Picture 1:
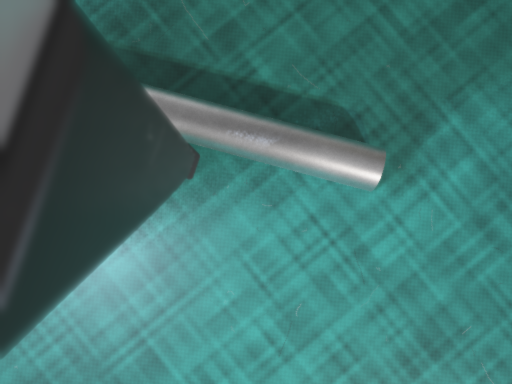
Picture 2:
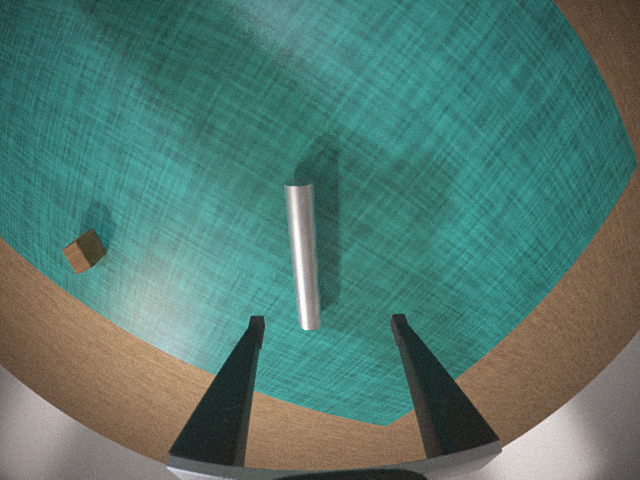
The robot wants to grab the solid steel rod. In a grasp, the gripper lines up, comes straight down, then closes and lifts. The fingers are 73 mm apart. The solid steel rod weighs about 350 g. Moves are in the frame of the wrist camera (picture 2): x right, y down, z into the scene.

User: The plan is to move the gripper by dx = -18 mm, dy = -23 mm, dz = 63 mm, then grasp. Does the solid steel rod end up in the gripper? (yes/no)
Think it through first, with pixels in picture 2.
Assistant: Open fingertips: (256, 270) and (349, 270)
Their height above the table: 17 mm
Way in: clear.
The fingers overlap it by 4 mm from their tips.
They meet a corner or a slope.
That's too steep for friction to hold.
Answer: no
